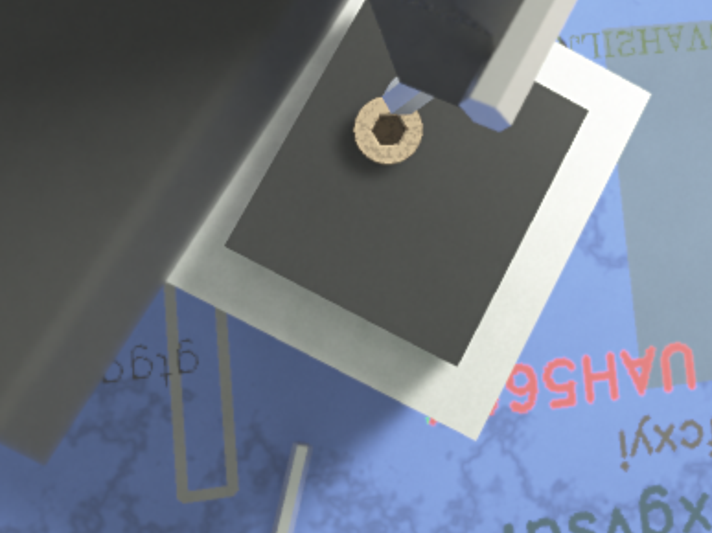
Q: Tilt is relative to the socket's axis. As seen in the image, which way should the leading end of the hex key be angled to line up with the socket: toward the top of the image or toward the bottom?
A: top
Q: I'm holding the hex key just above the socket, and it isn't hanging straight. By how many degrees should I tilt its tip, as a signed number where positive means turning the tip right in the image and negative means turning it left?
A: 16.6°
